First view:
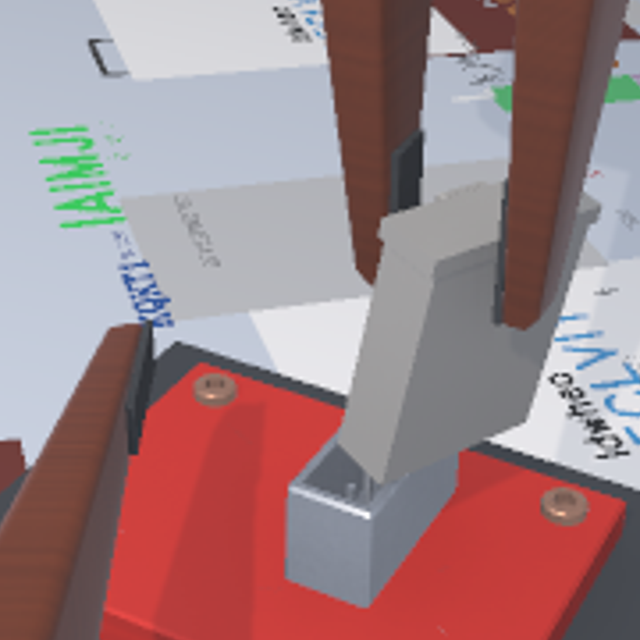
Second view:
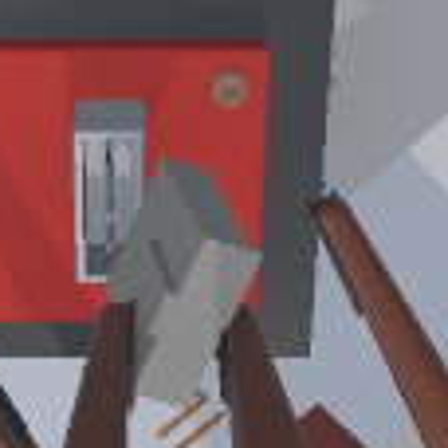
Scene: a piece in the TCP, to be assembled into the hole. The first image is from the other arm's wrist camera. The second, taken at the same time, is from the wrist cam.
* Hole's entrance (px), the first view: (379, 441)
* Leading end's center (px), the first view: (433, 435)
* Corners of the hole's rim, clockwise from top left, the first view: (390, 383), (451, 402), (367, 505), (301, 483)
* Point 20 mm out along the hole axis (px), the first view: (390, 272)
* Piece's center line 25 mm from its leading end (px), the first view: (491, 228)
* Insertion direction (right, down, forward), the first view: [-0.04, 0.86, 0.51]
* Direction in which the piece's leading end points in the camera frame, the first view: [-0.18, 0.80, 0.57]
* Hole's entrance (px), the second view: (109, 209)
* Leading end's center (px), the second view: (156, 227)
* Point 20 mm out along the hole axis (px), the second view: (106, 276)
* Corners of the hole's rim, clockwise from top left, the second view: (81, 139), (136, 139), (136, 276), (84, 276)
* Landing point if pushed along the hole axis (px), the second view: (155, 216)
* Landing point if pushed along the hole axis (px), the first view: (431, 464)
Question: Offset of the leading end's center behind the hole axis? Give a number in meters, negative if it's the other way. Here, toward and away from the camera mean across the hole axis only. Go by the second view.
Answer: 0.0009
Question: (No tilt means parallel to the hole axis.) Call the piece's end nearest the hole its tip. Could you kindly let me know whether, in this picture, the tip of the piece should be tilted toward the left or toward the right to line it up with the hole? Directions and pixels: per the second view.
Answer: The tip should be tilted toward the right.
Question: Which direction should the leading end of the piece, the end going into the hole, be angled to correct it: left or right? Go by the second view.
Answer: right
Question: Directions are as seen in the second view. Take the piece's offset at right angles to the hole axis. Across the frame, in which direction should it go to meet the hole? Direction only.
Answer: left
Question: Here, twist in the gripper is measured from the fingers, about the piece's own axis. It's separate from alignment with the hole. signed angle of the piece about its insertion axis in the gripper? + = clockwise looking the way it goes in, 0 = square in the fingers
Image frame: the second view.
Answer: +23°
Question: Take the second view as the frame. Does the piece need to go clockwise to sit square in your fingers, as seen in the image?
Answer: No
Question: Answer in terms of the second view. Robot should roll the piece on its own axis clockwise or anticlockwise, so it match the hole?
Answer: anticlockwise
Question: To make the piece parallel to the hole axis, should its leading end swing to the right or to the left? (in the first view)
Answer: Right
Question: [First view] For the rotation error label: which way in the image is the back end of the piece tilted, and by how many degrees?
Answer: Right, 8°
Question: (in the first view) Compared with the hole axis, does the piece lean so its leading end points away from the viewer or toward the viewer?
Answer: Away
